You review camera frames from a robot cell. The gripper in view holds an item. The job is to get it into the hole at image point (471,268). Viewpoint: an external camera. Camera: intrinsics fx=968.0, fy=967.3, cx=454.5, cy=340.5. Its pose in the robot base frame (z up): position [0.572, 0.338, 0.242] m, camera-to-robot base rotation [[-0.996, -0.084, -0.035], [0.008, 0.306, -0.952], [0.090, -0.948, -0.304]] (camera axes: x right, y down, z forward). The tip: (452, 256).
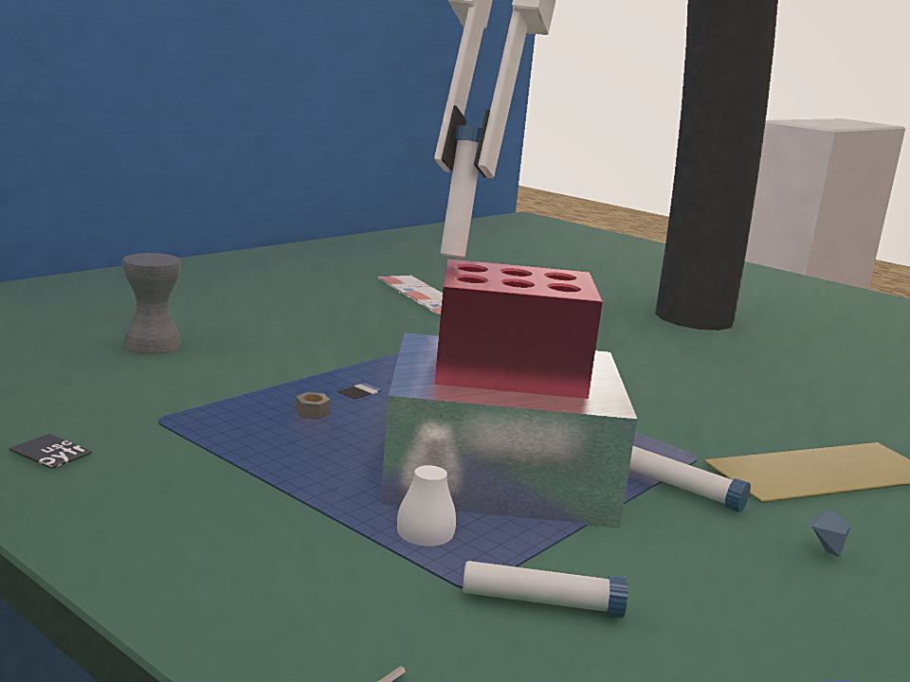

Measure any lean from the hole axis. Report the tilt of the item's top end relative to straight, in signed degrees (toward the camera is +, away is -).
-13°

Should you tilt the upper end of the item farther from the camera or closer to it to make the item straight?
closer

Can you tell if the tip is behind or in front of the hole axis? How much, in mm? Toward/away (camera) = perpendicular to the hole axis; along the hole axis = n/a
Hard to tell from this view: probably between 0 mm and 11 mm behind. A closer look or another angle would help.

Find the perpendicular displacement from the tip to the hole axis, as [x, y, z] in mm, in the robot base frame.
[-11.3, 5.0, 0.0]

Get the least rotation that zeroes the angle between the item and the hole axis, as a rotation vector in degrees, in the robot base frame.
[-13, 4, 0]

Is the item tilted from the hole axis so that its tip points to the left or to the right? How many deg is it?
3 deg left

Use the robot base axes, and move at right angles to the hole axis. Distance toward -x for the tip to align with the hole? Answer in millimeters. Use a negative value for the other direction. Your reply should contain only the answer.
11

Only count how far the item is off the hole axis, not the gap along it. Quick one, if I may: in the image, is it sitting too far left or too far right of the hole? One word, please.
left
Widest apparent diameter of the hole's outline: 28 px
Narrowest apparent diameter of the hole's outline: 7 px
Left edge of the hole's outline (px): (457, 266)
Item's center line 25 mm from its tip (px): (459, 212)
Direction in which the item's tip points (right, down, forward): [-0.15, 0.98, 0.09]
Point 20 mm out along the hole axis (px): (475, 233)
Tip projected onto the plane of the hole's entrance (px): (451, 264)
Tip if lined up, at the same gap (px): (472, 260)
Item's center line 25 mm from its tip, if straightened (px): (456, 212)
